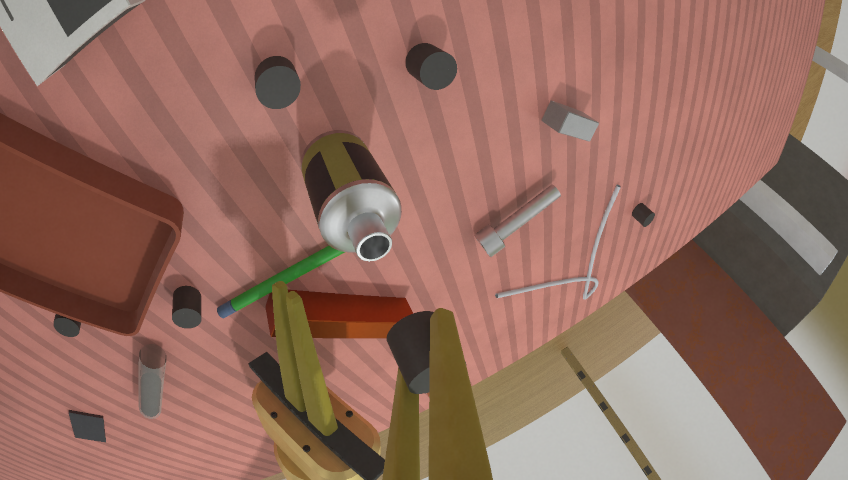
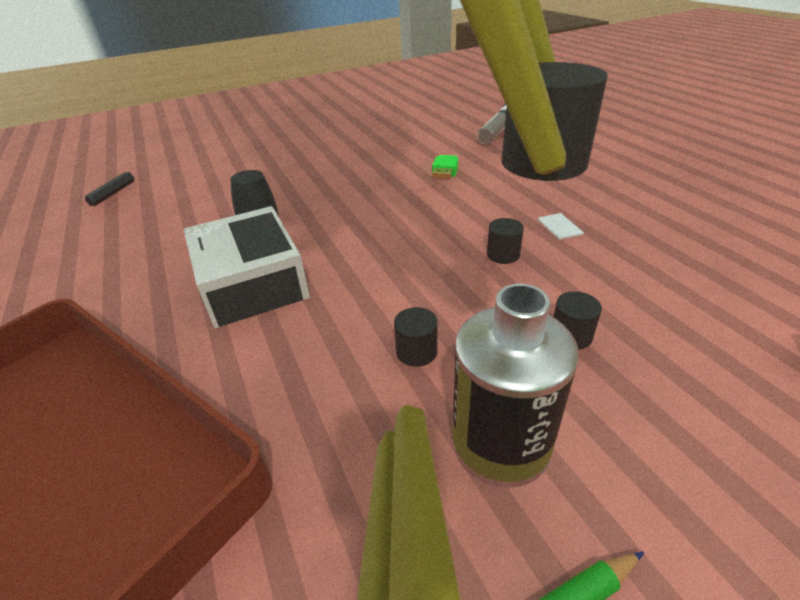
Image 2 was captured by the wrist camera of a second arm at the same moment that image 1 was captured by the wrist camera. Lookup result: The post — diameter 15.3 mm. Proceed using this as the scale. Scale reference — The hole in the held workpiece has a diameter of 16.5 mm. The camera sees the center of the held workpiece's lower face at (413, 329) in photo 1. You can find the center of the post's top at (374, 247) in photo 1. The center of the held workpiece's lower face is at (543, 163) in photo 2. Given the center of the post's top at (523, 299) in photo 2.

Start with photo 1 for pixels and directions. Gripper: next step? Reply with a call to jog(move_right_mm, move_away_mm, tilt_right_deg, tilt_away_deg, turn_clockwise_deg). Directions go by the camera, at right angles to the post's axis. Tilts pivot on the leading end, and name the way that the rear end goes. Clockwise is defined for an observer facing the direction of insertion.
jog(0.4, -0.4, 0, 0, 0)
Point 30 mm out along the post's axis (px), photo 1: (401, 303)
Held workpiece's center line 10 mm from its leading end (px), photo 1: (425, 353)
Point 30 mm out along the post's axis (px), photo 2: (537, 206)
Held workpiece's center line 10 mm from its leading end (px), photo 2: (550, 119)
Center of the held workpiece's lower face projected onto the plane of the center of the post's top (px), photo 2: (522, 300)
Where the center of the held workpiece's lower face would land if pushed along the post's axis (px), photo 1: (374, 248)
